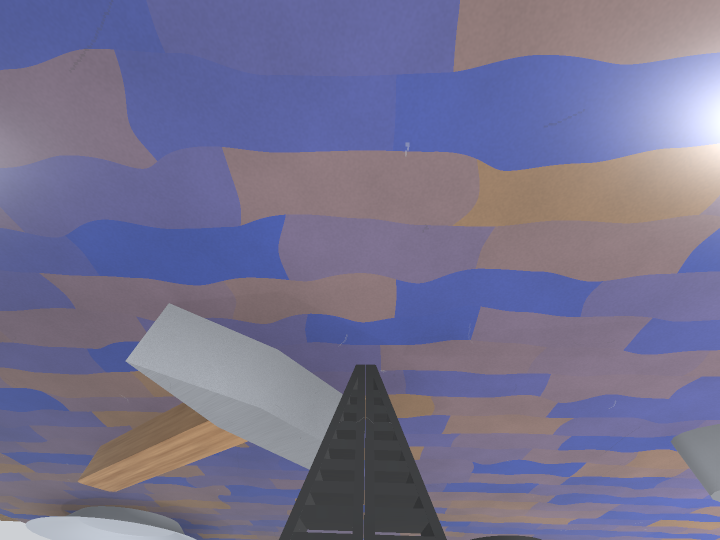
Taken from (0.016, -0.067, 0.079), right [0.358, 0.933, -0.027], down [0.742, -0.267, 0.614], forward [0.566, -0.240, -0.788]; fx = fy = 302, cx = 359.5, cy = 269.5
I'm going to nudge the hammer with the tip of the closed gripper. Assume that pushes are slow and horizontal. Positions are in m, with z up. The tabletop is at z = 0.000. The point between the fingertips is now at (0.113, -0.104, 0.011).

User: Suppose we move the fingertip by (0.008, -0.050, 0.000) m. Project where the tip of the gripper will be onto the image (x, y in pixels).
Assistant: (266, 402)

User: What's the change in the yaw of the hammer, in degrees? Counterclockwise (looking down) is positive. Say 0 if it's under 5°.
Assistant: 0
